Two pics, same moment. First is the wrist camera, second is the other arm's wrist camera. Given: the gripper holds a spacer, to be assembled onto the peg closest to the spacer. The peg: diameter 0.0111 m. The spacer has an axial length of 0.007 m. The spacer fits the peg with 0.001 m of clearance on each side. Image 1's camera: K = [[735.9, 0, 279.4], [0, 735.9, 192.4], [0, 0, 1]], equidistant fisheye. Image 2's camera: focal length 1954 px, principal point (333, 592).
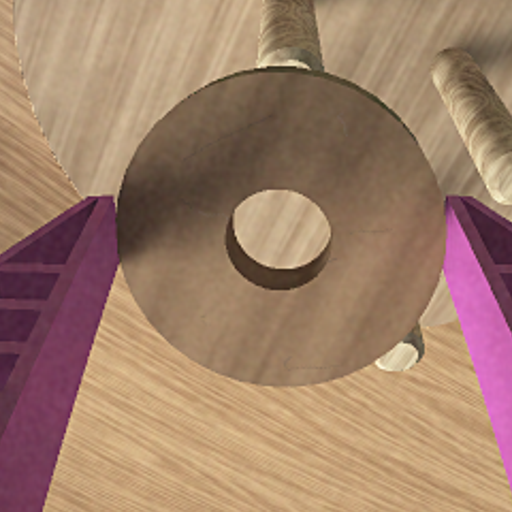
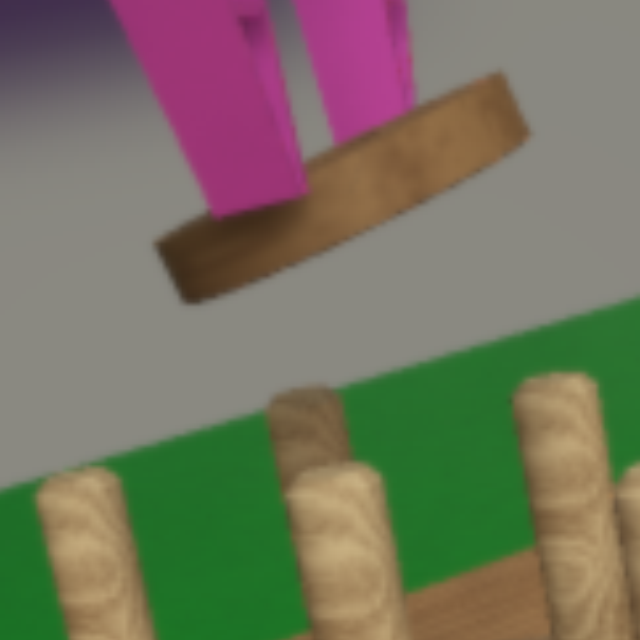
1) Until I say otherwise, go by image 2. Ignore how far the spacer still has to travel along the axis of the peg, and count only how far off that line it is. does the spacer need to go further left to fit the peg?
yes

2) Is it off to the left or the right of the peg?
right

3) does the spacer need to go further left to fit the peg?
yes

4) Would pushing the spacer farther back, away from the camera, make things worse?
No

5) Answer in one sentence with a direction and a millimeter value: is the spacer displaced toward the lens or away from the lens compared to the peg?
It is displaced 4.0 mm toward the lens.

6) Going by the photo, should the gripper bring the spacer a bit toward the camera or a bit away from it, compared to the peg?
A bit away from the camera, 4.0 mm.

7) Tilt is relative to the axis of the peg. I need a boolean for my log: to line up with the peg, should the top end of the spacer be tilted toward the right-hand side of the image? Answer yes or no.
yes
